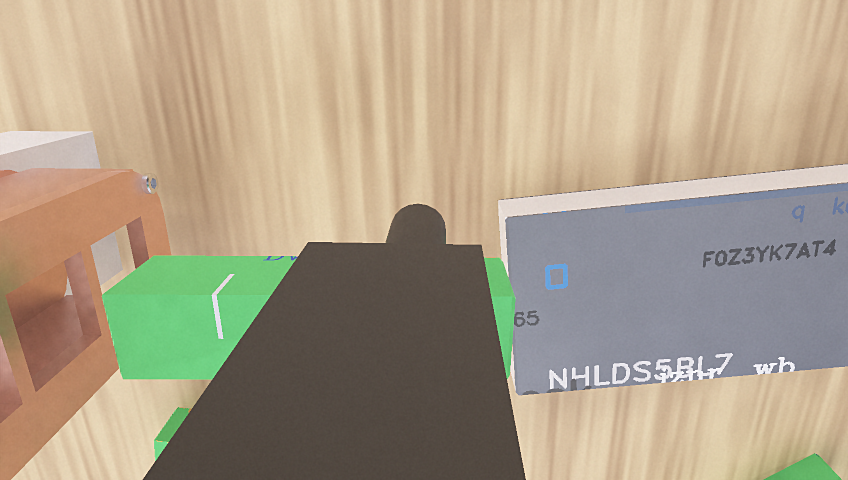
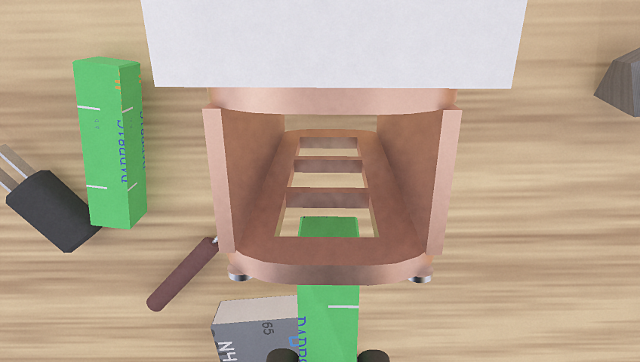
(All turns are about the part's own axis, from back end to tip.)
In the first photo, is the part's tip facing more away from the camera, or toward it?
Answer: away
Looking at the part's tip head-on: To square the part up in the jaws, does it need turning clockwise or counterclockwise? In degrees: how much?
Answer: 0 deg
